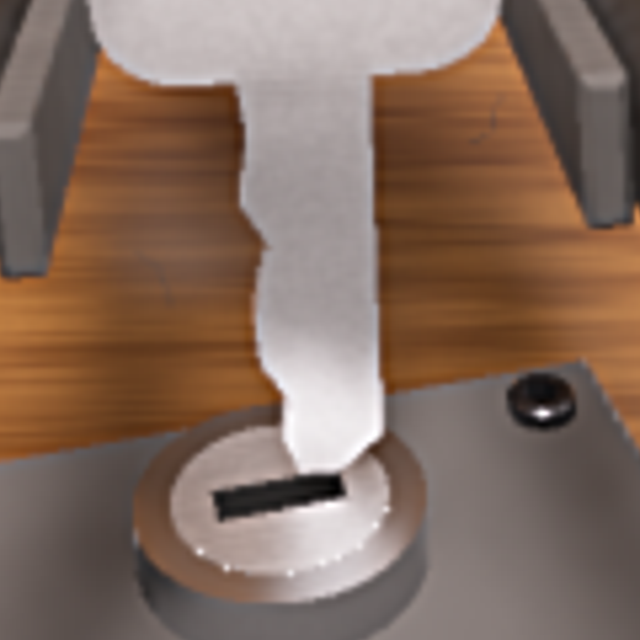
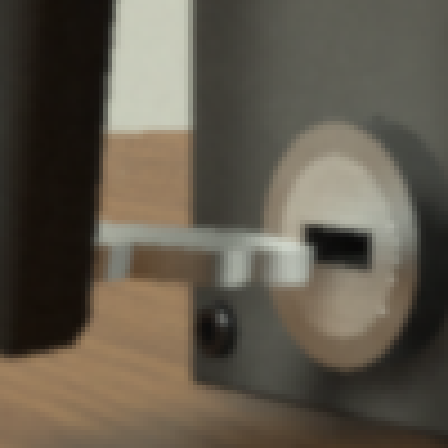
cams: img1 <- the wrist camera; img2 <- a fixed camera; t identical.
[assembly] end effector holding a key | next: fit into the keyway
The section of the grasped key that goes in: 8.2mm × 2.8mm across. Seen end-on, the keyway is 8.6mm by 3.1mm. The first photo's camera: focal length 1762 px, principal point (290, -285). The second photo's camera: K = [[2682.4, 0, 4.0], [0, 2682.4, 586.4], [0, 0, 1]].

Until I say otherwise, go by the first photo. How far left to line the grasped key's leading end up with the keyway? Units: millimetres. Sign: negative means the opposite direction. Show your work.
Tip at (318, 456), keyway at (279, 495)
Gap along the axis ≈ 1.2 mm
Pushed straight in, it lands at (320, 472)
Its miss has a component of 42.1 px right
Scale that way ≈ 15.24 px/mm
Offset = 42.1 / 15.24 = 2.8 mm
Answer: 2.8
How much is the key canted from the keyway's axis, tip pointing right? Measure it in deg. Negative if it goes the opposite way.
-1
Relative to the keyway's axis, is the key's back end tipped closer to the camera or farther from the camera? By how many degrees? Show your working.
Tip at (318, 456)
30 mm back along its center line: (299, 66)
If it were straight, that would be at (290, 37)
The difference has a component of 25.8 px closer to the camera
At about 7.09 px/mm, that's 25.8 / 7.09 = 3.6 mm
Its back end leans asin(3.6 / 30) = 7° that way, so its tip points farther from the camera
Answer: closer, 7 deg
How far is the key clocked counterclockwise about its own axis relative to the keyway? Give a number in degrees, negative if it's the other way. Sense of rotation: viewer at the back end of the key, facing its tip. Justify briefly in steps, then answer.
Across its tip, its midline runs from (300, 457) to (337, 455)
Matched to the keyway, that would run from (300, 460) to (337, 453)
So it's rolled about 9° clockwise
Answer: -9
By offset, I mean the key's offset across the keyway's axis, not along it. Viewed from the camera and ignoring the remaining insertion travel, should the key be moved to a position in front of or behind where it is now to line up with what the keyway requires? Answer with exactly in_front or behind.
in_front
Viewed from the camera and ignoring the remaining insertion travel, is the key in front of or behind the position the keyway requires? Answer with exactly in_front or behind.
behind
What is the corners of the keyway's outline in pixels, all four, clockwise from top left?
(211, 491), (338, 468), (348, 499), (218, 523)
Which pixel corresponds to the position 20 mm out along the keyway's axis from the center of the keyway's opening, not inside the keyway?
(258, 219)
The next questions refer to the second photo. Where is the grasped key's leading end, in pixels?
(300, 262)
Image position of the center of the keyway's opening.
(337, 246)
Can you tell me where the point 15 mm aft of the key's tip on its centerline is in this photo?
(147, 254)
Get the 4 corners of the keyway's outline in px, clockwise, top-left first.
(303, 222), (372, 231), (371, 271), (303, 261)
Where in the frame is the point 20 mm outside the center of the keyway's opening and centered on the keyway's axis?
(126, 266)
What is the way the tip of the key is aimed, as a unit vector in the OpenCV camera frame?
[0.84, -0.02, 0.54]
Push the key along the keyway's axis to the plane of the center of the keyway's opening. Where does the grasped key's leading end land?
(313, 261)
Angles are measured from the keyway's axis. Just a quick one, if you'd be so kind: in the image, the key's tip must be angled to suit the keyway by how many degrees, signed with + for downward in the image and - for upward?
-7°
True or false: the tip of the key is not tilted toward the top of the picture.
True
